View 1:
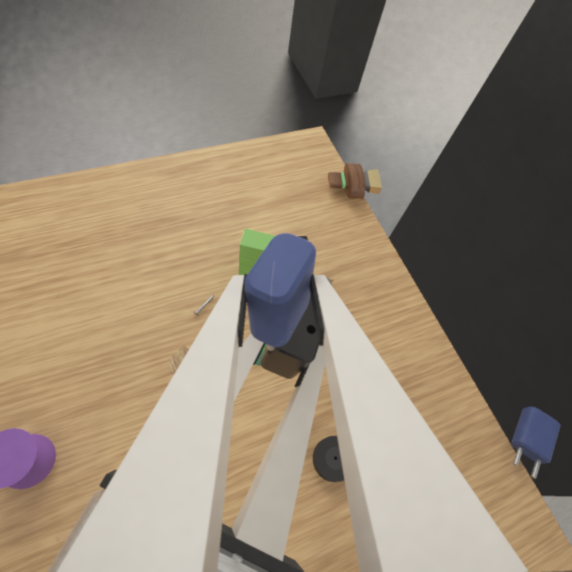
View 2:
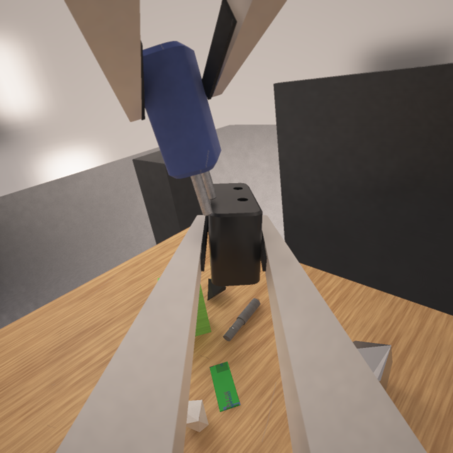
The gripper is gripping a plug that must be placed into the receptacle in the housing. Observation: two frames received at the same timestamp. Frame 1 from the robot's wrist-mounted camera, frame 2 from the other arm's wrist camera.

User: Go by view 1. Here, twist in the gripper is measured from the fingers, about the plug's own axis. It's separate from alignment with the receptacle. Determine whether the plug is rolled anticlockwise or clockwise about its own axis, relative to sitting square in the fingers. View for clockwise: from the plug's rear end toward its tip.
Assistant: clockwise
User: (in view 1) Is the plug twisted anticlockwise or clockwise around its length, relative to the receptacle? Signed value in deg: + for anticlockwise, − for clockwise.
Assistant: -9
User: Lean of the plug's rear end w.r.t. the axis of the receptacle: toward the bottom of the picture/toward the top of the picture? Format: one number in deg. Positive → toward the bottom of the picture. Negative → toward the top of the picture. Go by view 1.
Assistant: -5
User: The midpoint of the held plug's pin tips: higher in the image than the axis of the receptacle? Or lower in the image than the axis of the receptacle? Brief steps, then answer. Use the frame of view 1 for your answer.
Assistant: Tip at (279, 332), receptacle at (315, 314)
Gap along the axis ≈ 0.9 mm
Pushed straight in, it lands at (279, 333)
Its miss has a component of 22.0 px toward the bottom of the picture
Scale that way ≈ 1.7 px/mm
Offset = 22.0 / 1.7 = 12.9 mm
Answer: lower
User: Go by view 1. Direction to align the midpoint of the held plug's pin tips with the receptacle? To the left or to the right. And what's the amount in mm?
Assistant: right, 21.2 mm
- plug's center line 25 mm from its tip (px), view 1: (280, 310)
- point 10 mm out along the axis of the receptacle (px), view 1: (321, 307)
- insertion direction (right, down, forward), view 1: [-0.26, 0.44, 0.86]
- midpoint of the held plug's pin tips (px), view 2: (210, 205)
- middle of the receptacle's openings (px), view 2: (240, 193)
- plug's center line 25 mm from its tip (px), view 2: (193, 151)
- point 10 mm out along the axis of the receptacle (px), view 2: (240, 174)
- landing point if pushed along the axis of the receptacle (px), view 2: (210, 207)
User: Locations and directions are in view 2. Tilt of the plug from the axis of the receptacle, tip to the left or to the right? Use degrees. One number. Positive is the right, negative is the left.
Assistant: 14
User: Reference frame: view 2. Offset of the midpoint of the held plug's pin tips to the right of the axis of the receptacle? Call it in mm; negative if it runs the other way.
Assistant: -14.3
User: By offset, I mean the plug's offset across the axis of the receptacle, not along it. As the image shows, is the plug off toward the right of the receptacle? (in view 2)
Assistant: No
